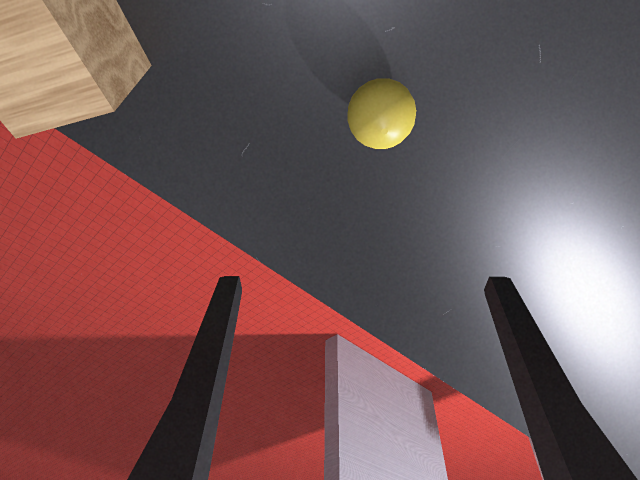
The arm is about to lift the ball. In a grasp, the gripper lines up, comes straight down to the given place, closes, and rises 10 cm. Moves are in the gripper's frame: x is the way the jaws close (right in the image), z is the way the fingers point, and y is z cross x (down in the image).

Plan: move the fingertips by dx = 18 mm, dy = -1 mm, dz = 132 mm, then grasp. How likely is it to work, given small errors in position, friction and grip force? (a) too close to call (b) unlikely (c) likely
a

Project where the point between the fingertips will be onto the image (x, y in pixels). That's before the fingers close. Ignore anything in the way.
(381, 92)

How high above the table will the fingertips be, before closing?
12 mm
